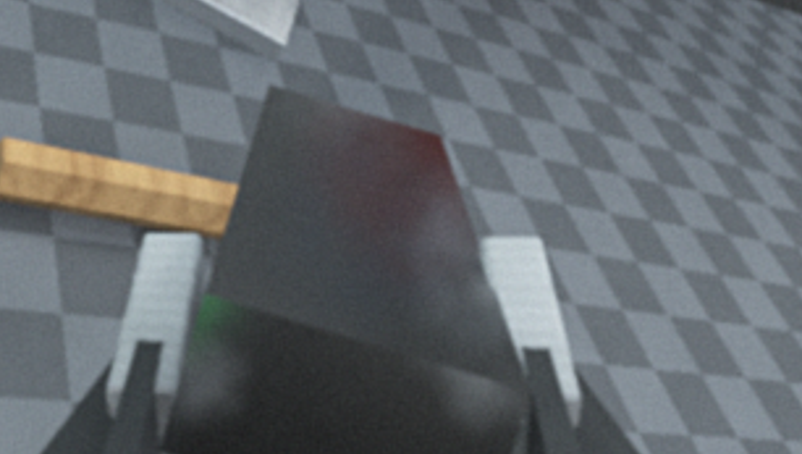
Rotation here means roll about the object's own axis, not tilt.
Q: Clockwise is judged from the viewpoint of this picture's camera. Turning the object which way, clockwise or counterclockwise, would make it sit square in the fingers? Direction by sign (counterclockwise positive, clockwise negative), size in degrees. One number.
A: 16

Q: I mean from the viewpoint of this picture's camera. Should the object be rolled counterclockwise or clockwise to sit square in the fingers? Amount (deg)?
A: Counterclockwise, 16 degrees

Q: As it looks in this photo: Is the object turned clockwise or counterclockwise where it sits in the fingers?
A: Clockwise
